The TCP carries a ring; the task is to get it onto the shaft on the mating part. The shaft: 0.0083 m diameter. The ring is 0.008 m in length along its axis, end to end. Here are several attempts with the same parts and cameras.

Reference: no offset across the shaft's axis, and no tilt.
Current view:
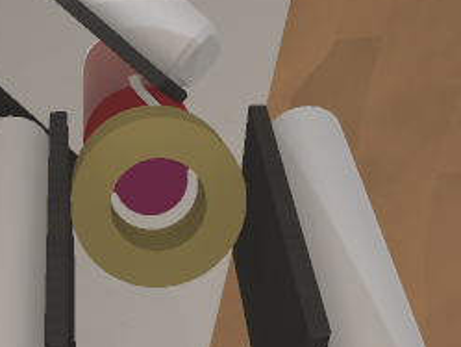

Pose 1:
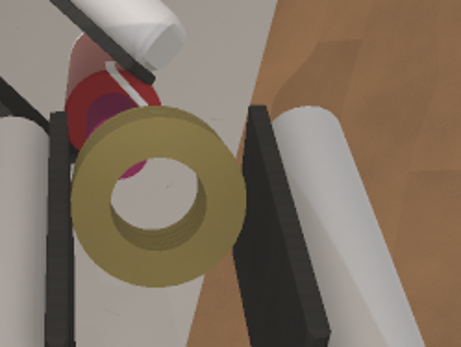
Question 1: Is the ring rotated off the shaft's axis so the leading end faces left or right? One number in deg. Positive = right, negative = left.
0
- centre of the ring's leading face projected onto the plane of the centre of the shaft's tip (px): [141, 149]
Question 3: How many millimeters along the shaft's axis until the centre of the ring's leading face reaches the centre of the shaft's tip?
Hard to tell from nearly end-on: about 13 to 26 mm. A side view would help.

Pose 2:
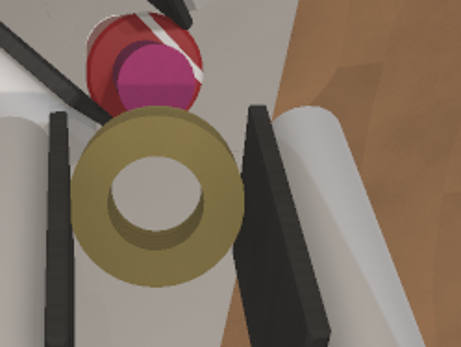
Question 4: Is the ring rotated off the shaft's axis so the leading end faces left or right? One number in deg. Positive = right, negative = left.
+5
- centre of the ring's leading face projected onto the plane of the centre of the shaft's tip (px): [155, 185]
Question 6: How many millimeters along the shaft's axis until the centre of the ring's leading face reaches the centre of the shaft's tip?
Hard to tell from nearly end-on: about 0 to 6 mm. A side view would help.

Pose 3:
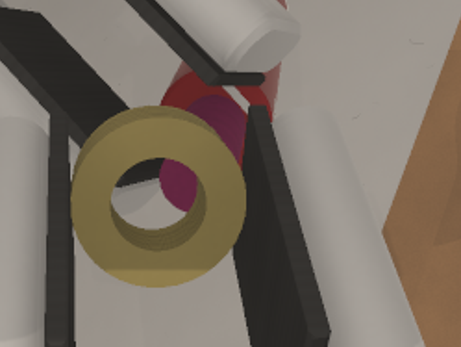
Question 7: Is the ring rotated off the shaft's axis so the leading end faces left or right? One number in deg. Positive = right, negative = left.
-10
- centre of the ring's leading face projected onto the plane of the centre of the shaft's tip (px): [157, 177]
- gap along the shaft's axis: 3 mm

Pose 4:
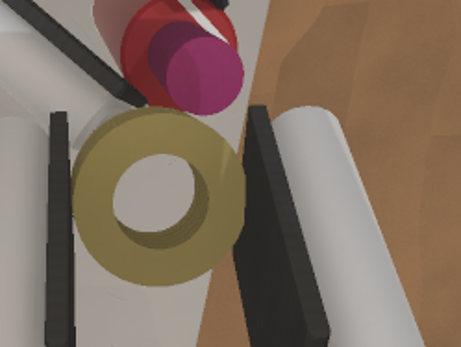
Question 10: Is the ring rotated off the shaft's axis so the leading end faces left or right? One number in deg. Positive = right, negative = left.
-2
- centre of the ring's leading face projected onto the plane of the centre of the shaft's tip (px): [149, 185]
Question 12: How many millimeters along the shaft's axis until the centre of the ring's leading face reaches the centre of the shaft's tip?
Hard to tell from nearly end-on: about 0 to 7 mm. A side view would help.

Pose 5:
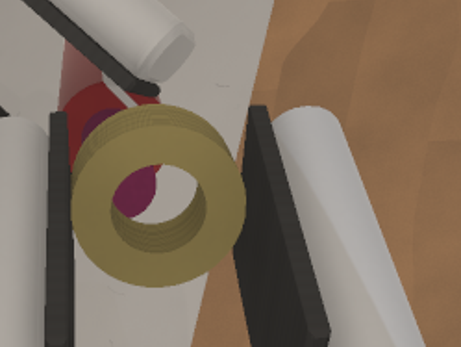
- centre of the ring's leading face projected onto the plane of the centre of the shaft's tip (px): [152, 180]
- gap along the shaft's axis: 1 mm

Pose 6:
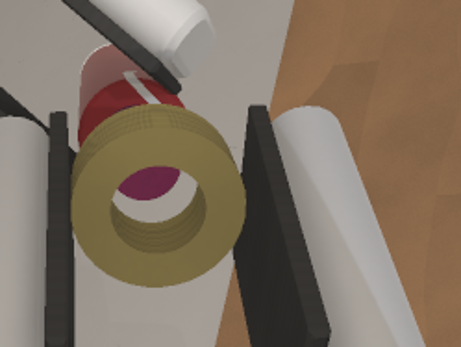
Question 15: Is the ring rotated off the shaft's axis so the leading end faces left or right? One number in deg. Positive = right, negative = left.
0
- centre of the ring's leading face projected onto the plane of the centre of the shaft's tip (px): [151, 177]
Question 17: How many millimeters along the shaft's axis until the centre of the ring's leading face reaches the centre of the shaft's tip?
Hard to tell from nearly end-on: about 0 to 8 mm. A side view would help.

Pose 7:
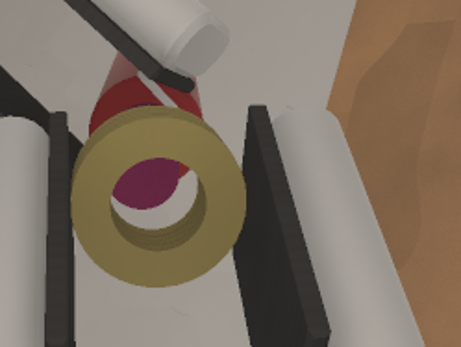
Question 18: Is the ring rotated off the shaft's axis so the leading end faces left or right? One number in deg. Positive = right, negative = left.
-5
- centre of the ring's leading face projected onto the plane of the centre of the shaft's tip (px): [153, 184]
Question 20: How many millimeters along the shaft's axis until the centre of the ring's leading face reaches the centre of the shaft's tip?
Hard to tell from nearly end-on: about 0 to 6 mm. A side view would help.
